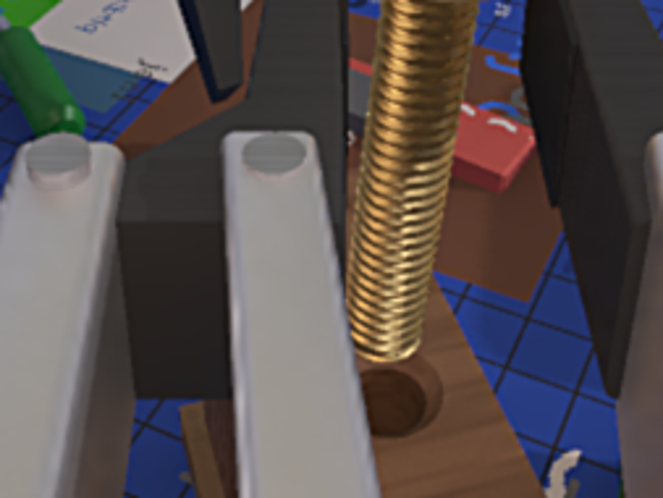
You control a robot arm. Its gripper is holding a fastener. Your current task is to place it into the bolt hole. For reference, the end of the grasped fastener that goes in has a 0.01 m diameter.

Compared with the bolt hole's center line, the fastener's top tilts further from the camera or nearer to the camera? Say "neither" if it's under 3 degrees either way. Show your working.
If it were straight, the fastener would be seen about 43° from end-on
It's seen about 43° from end-on
Its top leans 43 - 43 = 0°
=> neither
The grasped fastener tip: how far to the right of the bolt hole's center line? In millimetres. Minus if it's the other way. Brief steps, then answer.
Tip at (380, 333), bolt hole at (384, 390)
Gap along the axis ≈ 9.9 mm
Pushed straight in, it lands at (378, 389)
Its miss has a component of 6.4 px to the left
Scale that way ≈ 8.09 px/mm
Offset = 6.4 / 8.09 = 0.8 mm
=> -0.8
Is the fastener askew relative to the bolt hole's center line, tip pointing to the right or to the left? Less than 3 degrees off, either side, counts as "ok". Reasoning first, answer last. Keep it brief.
Tip at (380, 333)
30 mm back along its center line: (409, 138)
If it were straight, that would be at (387, 136)
The difference has a component of 22.6 px to the right
At about 9.35 px/mm, that's 22.6 / 9.35 = 2.4 mm
Its top leans asin(2.4 / 30) = 5° that way, so its tip points to the left
=> left
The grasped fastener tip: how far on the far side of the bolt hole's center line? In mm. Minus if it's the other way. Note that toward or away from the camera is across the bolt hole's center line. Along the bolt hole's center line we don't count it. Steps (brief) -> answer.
Tip at (380, 333), bolt hole at (384, 390)
Gap along the axis ≈ 9.9 mm
Pushed straight in, it lands at (378, 389)
Its miss has a component of 0.3 px further from the camera
Scale that way ≈ 6.46 px/mm
Offset = 0.3 / 6.46 = 0.0 mm
=> 0.0
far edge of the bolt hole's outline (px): (385, 356)
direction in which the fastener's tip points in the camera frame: [-0.08, 0.84, 0.53]
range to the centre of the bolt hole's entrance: 16.5 cm
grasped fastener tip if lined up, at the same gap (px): (386, 333)
